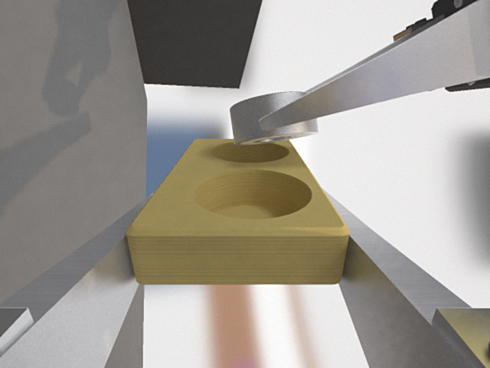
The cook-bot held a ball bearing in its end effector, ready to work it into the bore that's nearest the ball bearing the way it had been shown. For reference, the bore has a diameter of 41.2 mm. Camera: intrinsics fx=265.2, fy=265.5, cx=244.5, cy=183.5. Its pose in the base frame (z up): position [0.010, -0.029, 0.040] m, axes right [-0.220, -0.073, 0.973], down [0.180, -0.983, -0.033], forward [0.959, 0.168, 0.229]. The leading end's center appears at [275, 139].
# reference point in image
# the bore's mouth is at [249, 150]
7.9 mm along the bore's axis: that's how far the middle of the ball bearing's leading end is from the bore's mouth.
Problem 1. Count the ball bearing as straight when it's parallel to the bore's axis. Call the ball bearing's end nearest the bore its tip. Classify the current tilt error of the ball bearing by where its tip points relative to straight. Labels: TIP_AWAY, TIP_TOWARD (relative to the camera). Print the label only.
TIP_TOWARD
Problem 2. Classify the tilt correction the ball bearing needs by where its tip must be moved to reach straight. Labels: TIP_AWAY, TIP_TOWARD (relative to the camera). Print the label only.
TIP_AWAY
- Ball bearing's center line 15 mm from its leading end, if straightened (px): [277, 107]
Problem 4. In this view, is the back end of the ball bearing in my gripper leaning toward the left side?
Yes
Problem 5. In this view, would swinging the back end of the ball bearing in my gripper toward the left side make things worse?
Yes
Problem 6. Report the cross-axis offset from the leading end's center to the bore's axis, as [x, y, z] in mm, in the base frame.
[9.4, 5.3, -10.1]
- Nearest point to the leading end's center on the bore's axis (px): [249, 135]
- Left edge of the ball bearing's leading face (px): [234, 144]
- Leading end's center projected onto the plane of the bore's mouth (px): [274, 155]
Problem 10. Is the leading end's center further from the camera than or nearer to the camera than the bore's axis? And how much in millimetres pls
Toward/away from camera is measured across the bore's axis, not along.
Nearer, 7.5 mm
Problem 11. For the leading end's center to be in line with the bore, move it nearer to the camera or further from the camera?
Further
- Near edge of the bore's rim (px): [247, 162]
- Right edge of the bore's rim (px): [289, 151]
